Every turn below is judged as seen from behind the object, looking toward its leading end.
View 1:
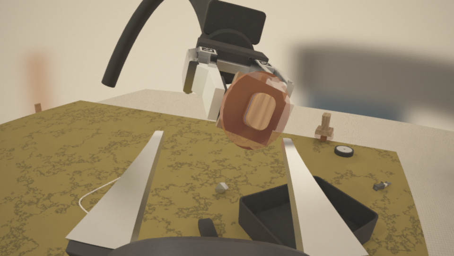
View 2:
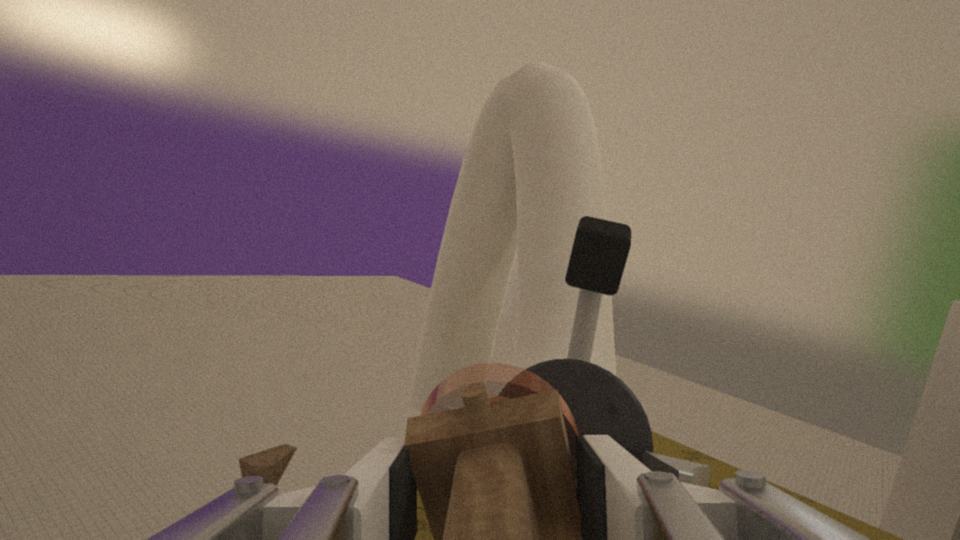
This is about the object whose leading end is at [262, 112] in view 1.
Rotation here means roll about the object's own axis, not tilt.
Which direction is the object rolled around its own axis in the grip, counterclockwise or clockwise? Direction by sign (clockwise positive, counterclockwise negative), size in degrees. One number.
-11.4
